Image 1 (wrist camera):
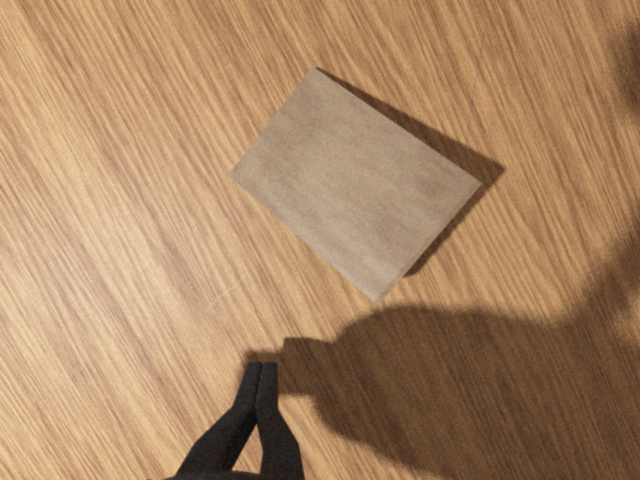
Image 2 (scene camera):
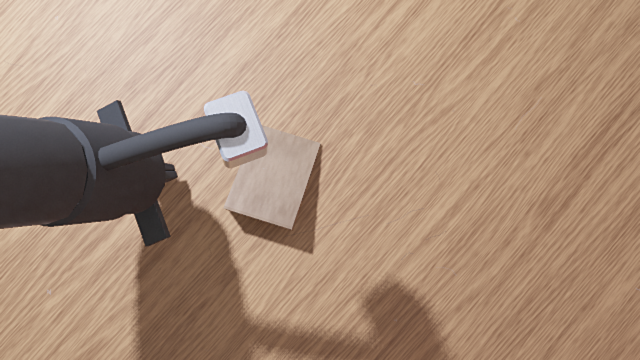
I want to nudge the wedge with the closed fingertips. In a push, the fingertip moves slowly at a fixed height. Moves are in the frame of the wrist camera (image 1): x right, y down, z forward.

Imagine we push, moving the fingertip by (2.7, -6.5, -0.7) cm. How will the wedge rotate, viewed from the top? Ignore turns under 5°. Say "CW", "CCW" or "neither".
CW

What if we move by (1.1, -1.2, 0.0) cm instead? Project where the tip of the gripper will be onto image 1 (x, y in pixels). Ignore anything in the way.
(290, 342)
